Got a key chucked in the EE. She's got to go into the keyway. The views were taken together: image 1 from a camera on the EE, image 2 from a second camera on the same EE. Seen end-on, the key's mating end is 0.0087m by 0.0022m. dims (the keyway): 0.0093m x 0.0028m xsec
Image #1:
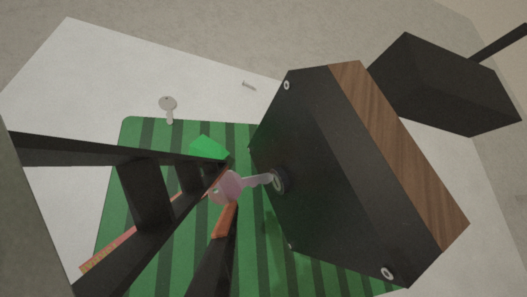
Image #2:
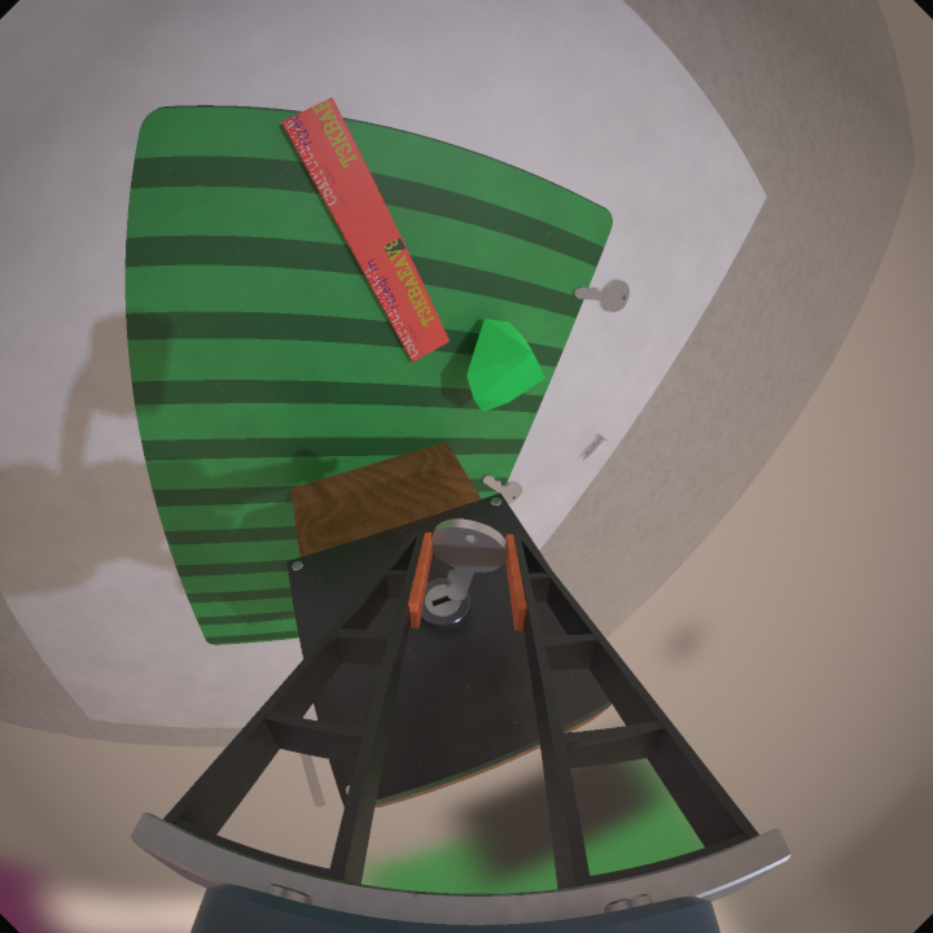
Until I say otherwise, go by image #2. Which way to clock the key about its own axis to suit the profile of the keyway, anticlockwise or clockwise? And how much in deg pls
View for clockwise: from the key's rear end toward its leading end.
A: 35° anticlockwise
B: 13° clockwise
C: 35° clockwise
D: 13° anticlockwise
A

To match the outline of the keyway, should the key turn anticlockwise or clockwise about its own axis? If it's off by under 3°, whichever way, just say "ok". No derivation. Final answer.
anticlockwise

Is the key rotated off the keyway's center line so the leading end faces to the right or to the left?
left

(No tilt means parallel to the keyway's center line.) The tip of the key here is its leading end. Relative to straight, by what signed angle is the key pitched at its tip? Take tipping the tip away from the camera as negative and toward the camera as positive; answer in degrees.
-5°

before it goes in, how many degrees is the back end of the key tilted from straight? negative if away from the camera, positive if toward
+5°

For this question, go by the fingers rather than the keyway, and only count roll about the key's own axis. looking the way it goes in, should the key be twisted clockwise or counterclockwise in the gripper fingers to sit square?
counterclockwise

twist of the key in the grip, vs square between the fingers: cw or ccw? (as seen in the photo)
cw

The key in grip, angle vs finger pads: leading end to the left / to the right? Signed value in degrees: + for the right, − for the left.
-8

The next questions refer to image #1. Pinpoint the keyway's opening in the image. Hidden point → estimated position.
[275, 182]

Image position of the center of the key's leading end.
[272, 177]

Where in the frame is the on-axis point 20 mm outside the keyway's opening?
[253, 191]

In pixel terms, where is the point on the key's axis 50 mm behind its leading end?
[209, 190]

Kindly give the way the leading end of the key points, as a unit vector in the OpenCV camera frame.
[0.88, -0.11, 0.46]

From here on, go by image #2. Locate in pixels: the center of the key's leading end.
[453, 597]

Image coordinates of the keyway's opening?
[443, 600]

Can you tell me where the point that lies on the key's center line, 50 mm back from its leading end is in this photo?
[474, 527]

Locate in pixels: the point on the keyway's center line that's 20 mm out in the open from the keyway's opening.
[439, 574]

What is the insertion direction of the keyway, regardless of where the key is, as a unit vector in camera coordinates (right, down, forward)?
[0.03, 0.73, 0.68]

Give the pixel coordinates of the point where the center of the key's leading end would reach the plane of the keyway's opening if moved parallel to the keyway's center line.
[453, 598]

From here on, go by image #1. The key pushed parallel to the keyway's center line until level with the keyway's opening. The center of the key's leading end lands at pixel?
[273, 177]
